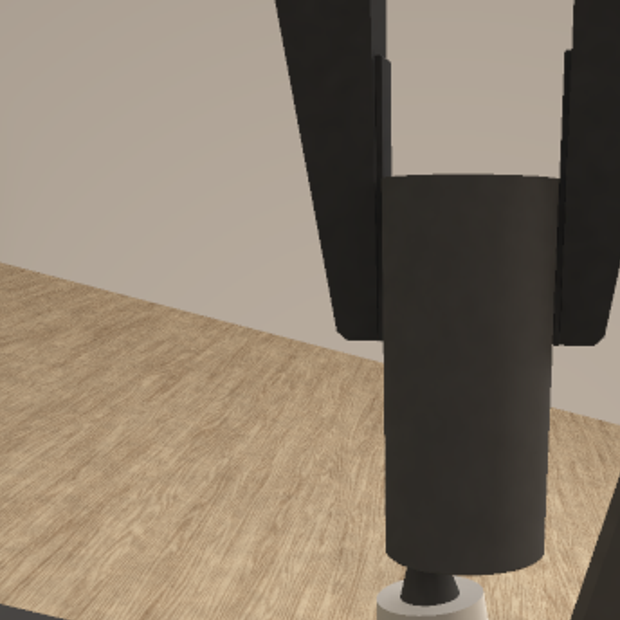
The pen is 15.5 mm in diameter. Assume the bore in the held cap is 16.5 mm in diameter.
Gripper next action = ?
Swing the held cap's tail end 4° left and 2° to the near side, pivoting on its leading end. Shift the held cap 4.8 mm left and 2.0 mm to the far side. Then guide it straight on.
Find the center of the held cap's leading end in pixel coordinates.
x=464, y=551
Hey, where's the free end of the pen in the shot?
x=426, y=556
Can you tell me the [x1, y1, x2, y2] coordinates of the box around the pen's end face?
[408, 550, 444, 562]
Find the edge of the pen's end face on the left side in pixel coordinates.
x=408, y=557
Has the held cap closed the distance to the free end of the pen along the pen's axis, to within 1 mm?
yes
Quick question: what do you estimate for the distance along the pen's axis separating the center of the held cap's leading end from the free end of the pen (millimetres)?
1.0 mm
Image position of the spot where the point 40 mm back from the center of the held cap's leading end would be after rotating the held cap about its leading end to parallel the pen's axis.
x=443, y=214
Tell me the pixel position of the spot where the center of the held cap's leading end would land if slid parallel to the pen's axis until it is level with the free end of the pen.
x=465, y=559
